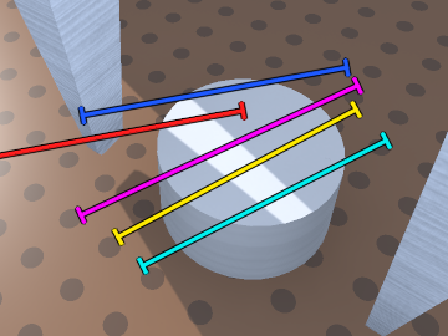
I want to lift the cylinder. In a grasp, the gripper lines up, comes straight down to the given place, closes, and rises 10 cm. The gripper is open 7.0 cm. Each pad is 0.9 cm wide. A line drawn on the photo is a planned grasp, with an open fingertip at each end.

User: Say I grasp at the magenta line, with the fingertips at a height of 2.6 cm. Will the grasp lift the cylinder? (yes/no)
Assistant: no
